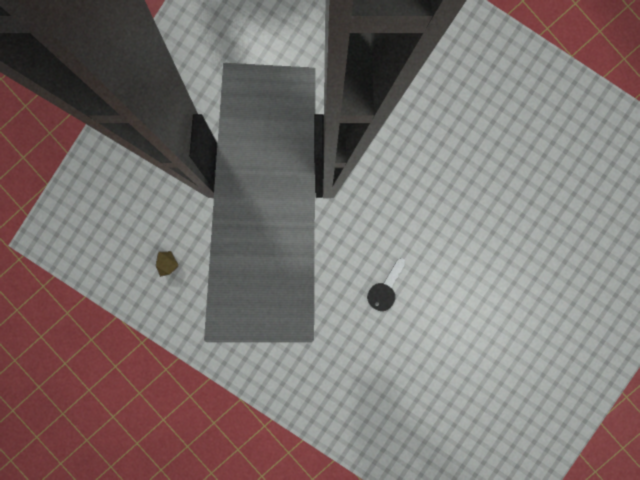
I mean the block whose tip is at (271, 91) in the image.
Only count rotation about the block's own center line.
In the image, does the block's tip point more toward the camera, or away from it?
away
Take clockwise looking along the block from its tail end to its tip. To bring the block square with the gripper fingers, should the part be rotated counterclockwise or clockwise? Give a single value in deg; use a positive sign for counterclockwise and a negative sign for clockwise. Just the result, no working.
5
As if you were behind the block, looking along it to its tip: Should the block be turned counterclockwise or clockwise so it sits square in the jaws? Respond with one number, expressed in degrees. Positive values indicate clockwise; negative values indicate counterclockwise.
-5
